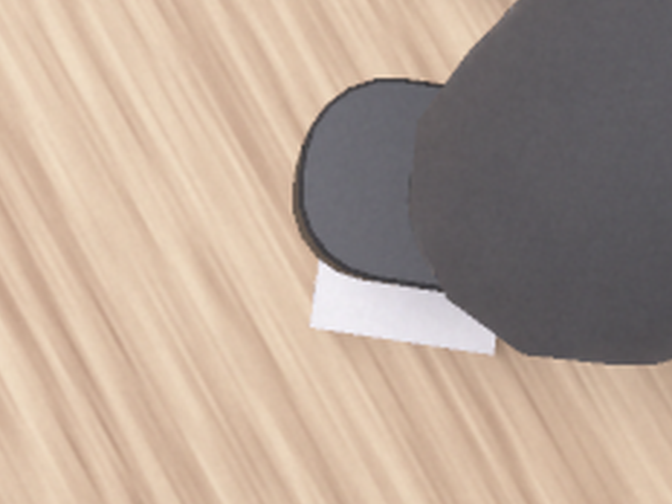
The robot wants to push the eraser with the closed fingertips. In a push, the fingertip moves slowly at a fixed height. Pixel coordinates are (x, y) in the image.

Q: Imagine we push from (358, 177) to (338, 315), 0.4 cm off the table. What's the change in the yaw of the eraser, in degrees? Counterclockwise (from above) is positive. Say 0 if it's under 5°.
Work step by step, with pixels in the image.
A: In the image, it goes mostly down.
The center of mass is at (405, 303).
The push's line passes left of the center of mass.
Pushing down, left of the center of mass, turns it counterclockwise.
Answer: 43
